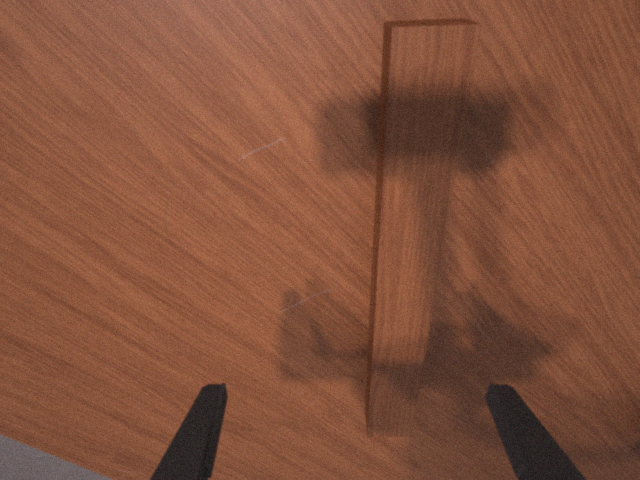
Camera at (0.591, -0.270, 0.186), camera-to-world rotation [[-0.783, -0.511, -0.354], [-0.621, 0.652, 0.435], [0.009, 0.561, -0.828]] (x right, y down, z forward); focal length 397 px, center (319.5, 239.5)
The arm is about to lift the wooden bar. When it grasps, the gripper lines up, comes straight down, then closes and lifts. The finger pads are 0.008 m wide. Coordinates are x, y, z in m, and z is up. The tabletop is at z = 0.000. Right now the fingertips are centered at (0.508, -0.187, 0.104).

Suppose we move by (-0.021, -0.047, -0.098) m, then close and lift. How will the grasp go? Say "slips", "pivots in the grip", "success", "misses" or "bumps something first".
success

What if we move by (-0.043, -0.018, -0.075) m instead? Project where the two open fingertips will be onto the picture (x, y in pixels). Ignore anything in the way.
(345, 276) and (516, 277)

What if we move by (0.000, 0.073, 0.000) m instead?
(135, 475) and (346, 475)

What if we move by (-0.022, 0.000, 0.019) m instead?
(276, 468) and (552, 468)

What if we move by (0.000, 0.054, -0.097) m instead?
(210, 291) and (357, 292)

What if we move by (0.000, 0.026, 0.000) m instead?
(189, 424) and (429, 424)

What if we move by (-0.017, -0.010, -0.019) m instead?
(289, 350) and (519, 350)
